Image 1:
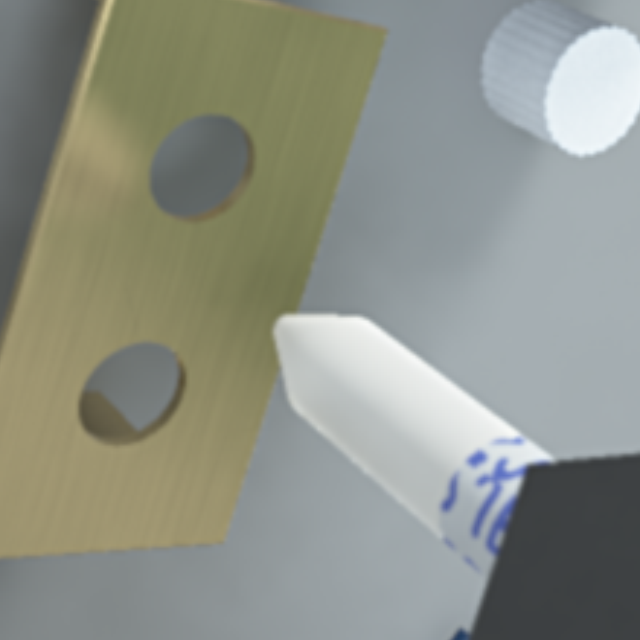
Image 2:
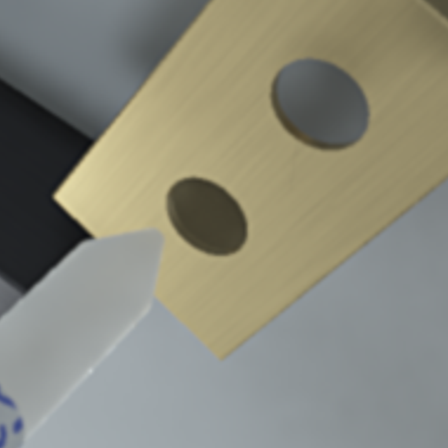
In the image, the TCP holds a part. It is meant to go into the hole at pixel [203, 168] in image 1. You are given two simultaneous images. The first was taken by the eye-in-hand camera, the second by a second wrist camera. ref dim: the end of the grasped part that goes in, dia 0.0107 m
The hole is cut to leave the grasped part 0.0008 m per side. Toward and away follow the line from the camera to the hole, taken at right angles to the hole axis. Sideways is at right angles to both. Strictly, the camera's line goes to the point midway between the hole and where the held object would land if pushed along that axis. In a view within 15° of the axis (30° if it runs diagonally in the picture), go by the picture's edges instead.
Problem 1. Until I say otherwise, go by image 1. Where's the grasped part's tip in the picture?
[285, 327]
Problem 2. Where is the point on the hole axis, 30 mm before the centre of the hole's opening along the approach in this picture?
[353, 276]
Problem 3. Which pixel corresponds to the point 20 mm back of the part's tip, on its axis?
[396, 417]
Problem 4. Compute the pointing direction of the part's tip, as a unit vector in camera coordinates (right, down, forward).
[-0.65, -0.30, 0.70]
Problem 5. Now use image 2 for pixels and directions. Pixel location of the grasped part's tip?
[155, 237]
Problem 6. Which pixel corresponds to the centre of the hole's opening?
[205, 217]
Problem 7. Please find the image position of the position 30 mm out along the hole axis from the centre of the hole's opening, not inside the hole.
[83, 342]
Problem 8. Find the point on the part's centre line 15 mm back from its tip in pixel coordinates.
[86, 304]
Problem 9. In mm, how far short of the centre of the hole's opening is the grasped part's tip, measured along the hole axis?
18.8 mm
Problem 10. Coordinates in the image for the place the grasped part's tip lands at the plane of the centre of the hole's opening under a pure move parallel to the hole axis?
[229, 162]
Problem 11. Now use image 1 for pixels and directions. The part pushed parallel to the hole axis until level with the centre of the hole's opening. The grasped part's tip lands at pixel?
[199, 257]
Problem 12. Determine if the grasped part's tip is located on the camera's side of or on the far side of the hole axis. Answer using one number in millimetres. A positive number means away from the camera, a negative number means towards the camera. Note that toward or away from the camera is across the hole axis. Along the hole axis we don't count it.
6.9
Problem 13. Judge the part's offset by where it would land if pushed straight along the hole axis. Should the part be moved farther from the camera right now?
No
